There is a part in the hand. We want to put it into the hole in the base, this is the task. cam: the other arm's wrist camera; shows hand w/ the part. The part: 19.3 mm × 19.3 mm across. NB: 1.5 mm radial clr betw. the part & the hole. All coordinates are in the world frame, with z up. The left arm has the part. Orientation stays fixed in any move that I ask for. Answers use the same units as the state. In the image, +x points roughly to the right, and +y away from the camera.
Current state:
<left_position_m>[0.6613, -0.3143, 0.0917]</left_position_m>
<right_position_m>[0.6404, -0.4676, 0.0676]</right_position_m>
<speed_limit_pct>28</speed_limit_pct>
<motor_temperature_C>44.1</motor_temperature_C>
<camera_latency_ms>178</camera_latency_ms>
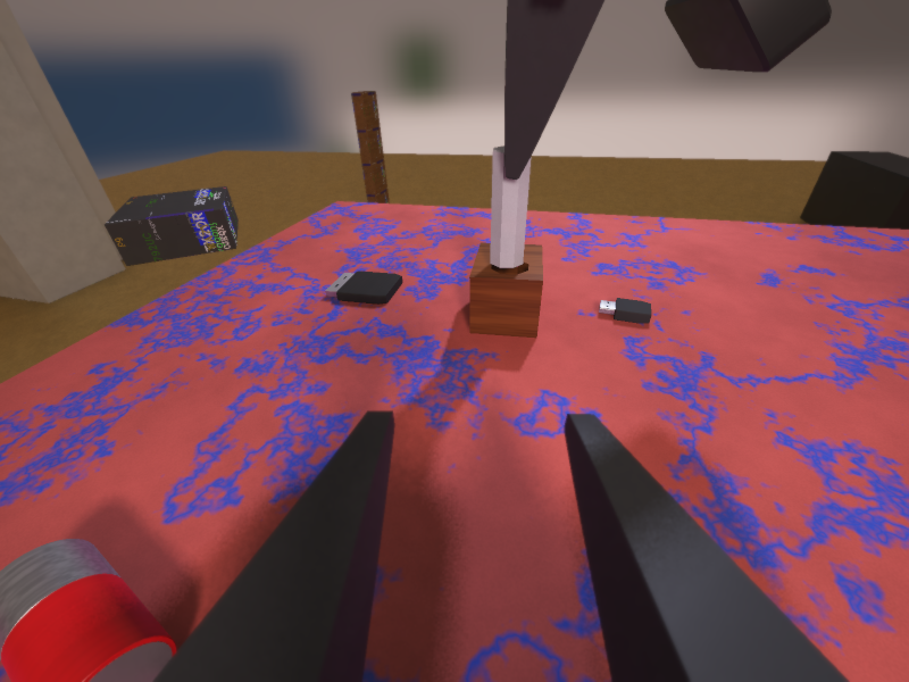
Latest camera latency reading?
178 ms
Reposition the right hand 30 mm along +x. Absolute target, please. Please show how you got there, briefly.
Now at [0.6404, -0.4676, 0.0676]
Move by [0.0300, 0.0000, 0.0000]
x: 0.6404 + 0.0300 = 0.6704
y: -0.4676 + 0.0000 = -0.4676
z: 0.0676 + 0.0000 = 0.0676
Final answer: [0.6704, -0.4676, 0.0676]
